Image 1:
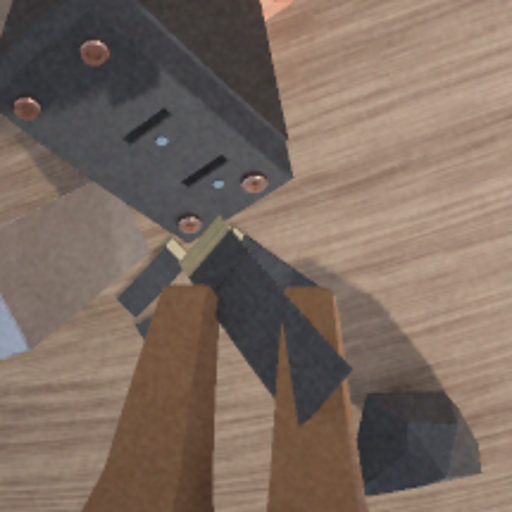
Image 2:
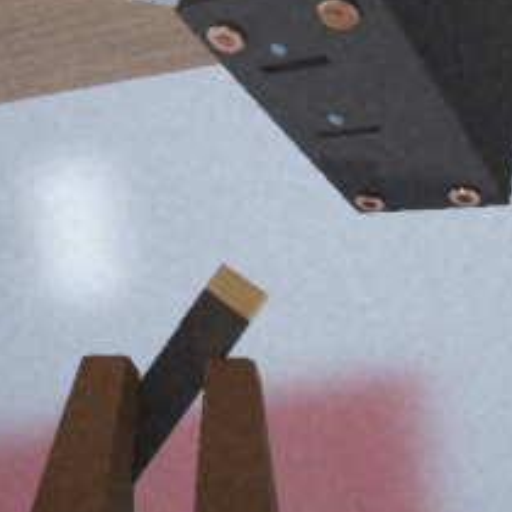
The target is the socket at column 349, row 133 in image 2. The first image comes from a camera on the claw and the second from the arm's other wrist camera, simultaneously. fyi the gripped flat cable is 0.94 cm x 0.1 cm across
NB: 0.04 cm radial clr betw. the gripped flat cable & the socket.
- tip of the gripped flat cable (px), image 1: (200, 240)
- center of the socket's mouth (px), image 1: (146, 127)
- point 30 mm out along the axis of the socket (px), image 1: (148, 271)
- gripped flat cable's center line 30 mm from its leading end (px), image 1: (301, 371)
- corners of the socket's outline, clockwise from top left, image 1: (122, 139), (163, 109), (170, 115), (129, 145)
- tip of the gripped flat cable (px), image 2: (245, 278)
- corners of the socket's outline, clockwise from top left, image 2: (317, 133), (378, 126), (383, 134), (323, 140)
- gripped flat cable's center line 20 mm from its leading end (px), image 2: (156, 403)
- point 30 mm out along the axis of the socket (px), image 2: (296, 329)
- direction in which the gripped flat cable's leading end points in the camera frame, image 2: [0.56, -0.78, 0.29]
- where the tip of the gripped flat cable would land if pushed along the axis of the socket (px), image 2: (296, 118)
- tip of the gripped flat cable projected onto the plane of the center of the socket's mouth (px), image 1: (191, 124)
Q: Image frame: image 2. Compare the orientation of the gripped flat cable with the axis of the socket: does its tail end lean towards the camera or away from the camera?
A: away
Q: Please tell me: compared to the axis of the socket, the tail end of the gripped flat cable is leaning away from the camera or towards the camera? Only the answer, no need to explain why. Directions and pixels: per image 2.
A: away
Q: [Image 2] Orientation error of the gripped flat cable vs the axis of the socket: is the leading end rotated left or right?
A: right
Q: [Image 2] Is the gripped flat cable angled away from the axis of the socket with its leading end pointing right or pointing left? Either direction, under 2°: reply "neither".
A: right
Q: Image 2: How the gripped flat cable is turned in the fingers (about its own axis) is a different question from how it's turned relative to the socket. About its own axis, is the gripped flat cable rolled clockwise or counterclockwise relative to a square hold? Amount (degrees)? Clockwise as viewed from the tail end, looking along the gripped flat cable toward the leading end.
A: counterclockwise, 35°
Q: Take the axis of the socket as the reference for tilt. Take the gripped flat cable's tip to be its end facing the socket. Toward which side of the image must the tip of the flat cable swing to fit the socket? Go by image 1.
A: Right
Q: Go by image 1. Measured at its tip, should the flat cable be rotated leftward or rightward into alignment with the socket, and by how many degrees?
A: Rightward, 18°
